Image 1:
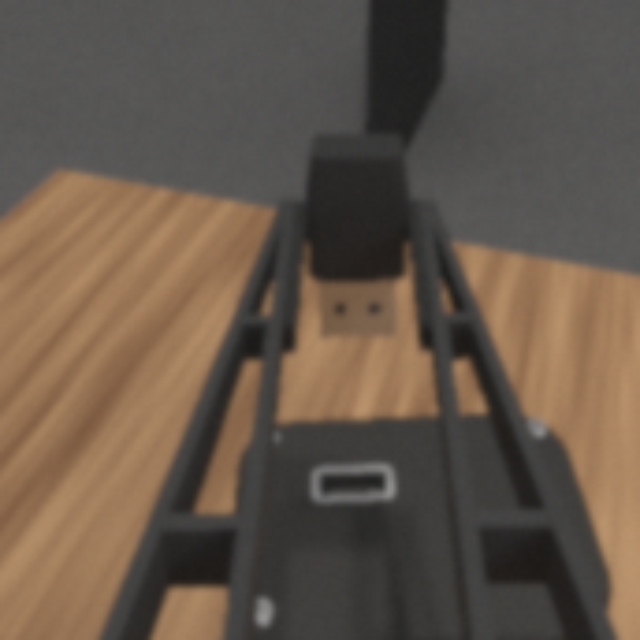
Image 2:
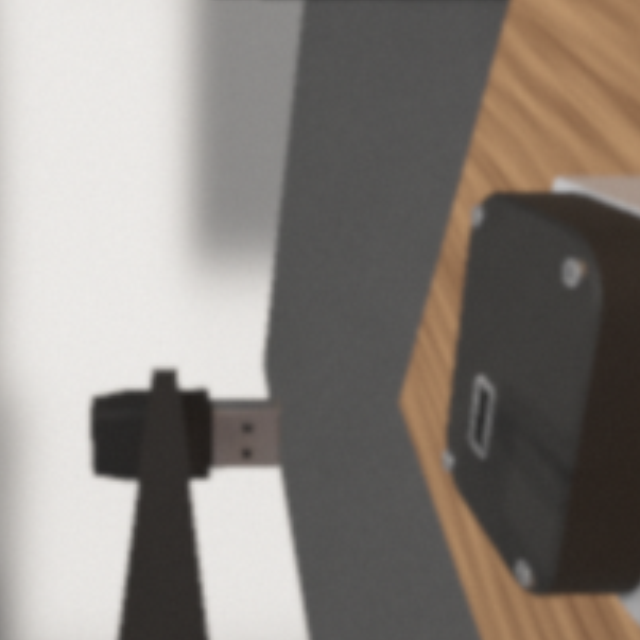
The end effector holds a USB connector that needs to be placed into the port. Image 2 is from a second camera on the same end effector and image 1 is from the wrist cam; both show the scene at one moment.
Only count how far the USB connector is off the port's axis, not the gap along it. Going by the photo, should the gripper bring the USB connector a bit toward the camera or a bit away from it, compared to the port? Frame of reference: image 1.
A bit away from the camera, 5 mm.
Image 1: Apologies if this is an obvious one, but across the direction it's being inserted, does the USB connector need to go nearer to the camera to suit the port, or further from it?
further
